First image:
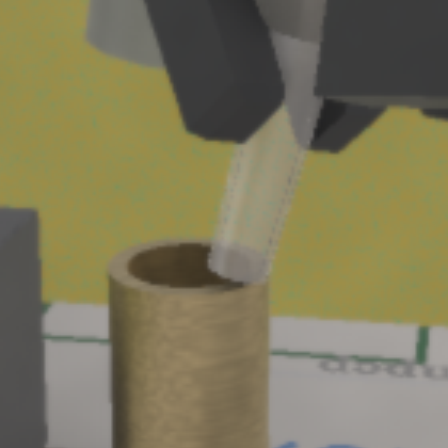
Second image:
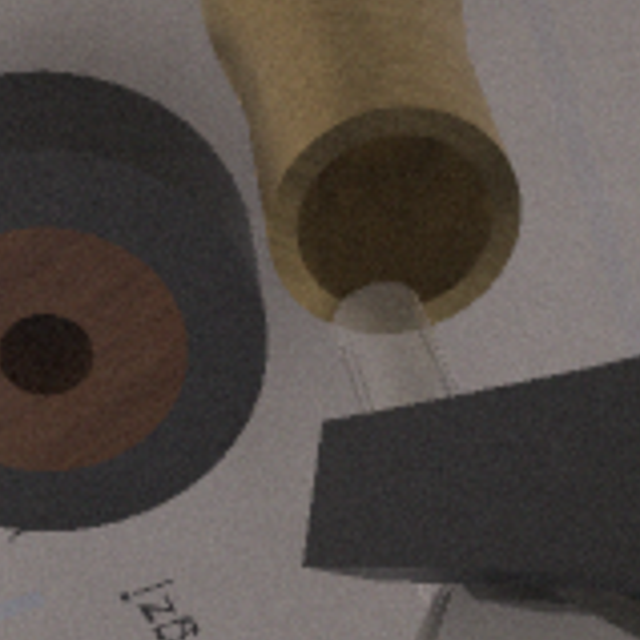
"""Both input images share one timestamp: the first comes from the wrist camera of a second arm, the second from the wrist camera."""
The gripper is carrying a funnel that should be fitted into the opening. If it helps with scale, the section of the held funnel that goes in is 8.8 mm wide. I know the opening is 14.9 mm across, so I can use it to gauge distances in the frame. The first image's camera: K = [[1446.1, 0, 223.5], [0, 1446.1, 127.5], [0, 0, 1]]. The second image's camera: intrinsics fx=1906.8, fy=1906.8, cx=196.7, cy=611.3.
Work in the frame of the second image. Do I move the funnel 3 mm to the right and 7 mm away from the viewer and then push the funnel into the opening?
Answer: Not yet. That move goes the wrong way. Tilt the funnel's tail end 5.7 degrees to the left and 13.8 degrees toward the viewer, pivoting on its tip. Shift the funnel 3 mm to the right and 7 mm toward the viewer. Then guide it straight in.
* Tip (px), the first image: (237, 271)
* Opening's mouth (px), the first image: (188, 264)
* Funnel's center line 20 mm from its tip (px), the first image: (282, 107)
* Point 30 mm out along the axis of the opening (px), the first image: (186, 16)
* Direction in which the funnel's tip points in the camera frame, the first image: [-0.25, 0.94, 0.22]
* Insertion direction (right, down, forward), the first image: [0.00, 0.96, 0.26]
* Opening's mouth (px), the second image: (394, 225)
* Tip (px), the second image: (376, 317)
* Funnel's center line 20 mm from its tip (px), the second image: (452, 506)
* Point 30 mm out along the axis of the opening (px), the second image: (458, 455)
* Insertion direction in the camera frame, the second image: [-0.06, -0.64, 0.76]
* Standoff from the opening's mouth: 1 mm
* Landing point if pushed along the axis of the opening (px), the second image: (374, 310)
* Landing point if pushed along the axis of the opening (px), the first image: (237, 279)
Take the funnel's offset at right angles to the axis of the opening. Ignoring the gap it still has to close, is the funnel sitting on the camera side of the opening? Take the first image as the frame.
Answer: Yes
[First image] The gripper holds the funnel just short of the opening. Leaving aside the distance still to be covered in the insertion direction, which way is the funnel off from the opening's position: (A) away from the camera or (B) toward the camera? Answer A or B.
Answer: B
